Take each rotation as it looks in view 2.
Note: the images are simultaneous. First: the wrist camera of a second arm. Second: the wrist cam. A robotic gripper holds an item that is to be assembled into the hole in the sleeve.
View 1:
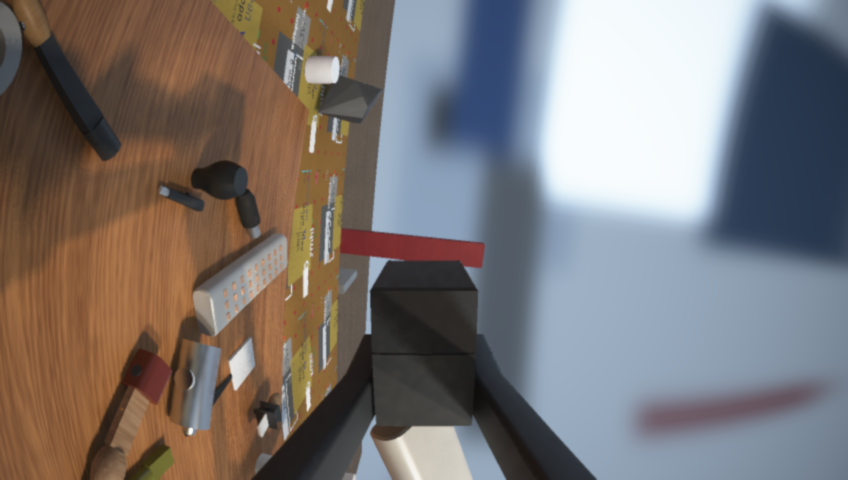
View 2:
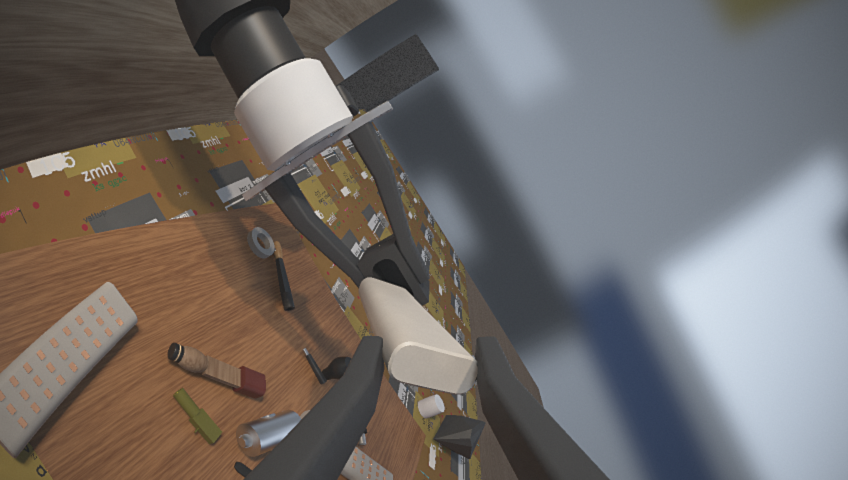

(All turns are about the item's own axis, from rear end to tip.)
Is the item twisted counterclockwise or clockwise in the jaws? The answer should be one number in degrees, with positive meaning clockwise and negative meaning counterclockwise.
+20
